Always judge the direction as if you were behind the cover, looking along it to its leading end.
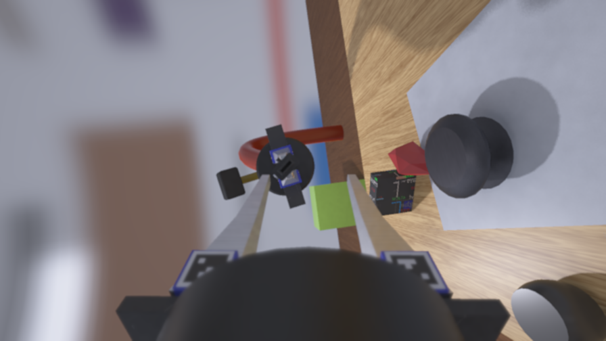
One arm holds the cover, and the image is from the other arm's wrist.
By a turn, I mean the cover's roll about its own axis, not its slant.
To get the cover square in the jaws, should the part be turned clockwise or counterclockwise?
counterclockwise

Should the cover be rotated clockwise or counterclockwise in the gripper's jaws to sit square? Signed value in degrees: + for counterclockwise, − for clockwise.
30.2
